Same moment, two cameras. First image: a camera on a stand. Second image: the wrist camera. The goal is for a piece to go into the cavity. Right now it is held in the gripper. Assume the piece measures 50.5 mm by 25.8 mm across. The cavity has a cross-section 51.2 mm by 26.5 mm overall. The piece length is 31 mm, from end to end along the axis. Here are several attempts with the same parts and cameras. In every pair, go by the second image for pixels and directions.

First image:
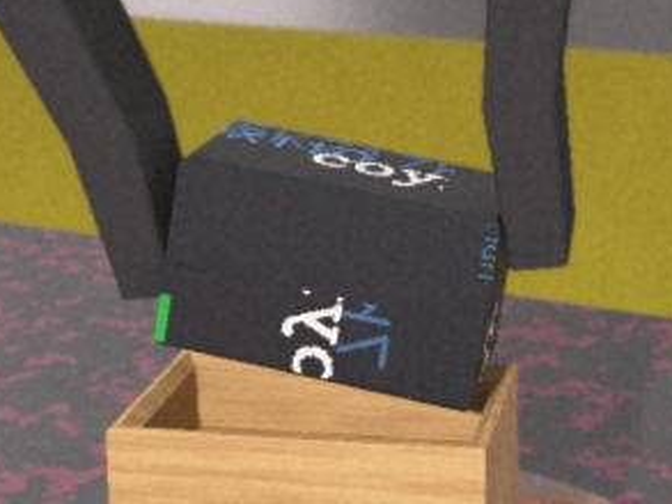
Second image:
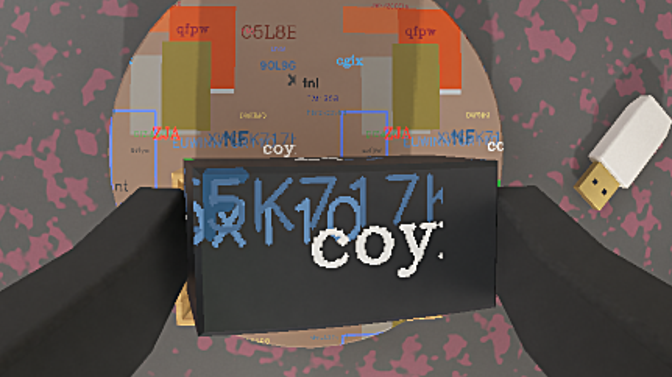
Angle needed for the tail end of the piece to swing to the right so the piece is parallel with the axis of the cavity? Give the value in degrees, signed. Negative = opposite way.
-10
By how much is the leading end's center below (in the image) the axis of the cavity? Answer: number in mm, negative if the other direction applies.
-7.2
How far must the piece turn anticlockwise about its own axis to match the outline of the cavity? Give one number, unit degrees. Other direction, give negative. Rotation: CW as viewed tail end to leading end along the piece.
0
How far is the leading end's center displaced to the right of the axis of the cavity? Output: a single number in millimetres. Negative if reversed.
-0.4
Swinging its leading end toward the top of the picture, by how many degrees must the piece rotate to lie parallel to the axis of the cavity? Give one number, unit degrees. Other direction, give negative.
0
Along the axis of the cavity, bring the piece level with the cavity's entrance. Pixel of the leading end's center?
(308, 217)

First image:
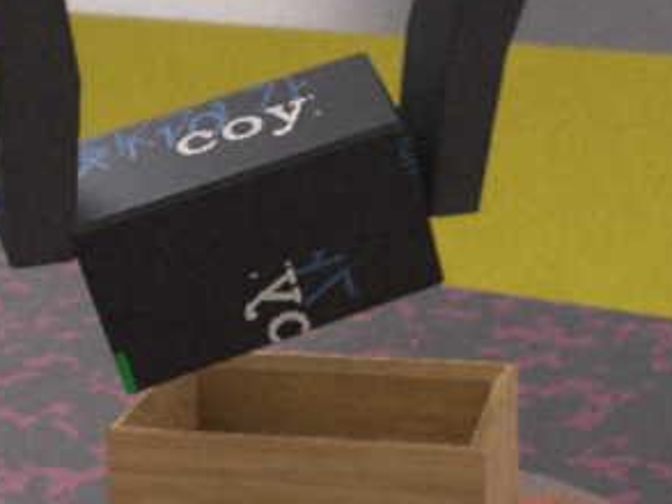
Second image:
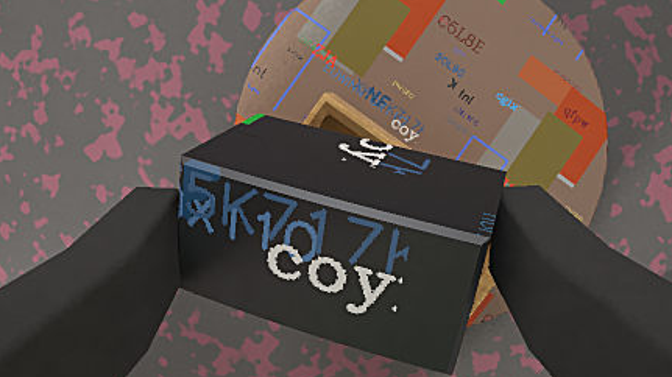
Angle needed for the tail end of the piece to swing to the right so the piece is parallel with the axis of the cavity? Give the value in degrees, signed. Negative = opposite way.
17
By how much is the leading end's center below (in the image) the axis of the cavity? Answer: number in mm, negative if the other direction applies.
-8.8
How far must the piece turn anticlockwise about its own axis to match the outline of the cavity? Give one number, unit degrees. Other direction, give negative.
-25
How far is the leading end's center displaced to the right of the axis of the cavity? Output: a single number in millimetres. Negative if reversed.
-4.2
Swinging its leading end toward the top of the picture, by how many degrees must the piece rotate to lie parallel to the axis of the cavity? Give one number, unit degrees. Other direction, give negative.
-12
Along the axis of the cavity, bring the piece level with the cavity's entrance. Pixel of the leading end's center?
(367, 189)

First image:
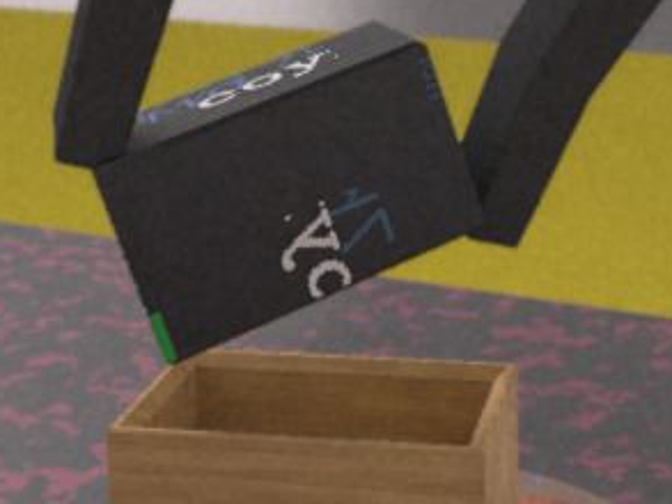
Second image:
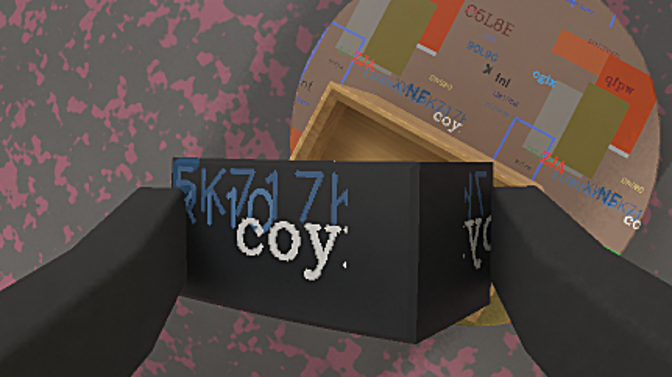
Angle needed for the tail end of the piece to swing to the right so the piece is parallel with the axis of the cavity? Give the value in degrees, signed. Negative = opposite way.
17
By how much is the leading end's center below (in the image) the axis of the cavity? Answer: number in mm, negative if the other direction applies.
2.9
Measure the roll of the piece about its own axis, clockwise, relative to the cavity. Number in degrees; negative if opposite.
-29
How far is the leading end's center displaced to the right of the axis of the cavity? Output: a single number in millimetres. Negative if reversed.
-1.4
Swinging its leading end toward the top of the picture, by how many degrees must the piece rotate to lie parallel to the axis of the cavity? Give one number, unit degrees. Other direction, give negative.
2
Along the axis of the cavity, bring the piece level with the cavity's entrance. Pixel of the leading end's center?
(395, 214)

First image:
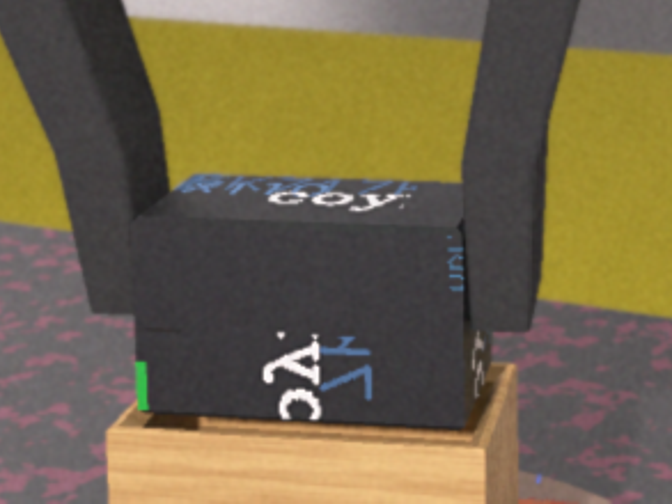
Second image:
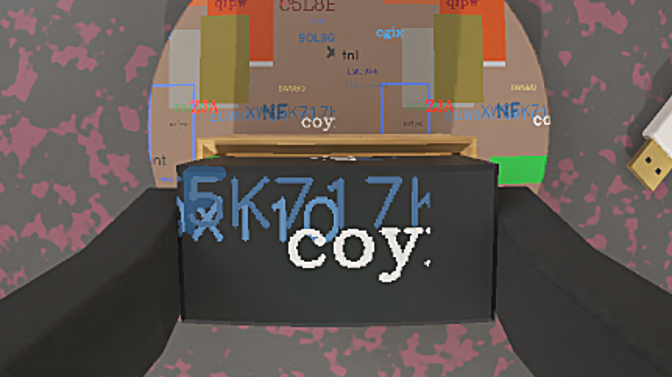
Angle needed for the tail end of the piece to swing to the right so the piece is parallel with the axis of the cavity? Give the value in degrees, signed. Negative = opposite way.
0
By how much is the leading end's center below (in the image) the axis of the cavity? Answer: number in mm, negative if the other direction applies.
0.0
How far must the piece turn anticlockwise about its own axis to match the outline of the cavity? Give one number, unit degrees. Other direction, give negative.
0
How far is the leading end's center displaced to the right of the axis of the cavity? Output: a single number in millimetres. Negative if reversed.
0.0
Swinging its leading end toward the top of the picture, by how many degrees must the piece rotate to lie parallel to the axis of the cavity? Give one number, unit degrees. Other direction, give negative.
0
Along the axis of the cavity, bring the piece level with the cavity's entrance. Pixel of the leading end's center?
(337, 219)
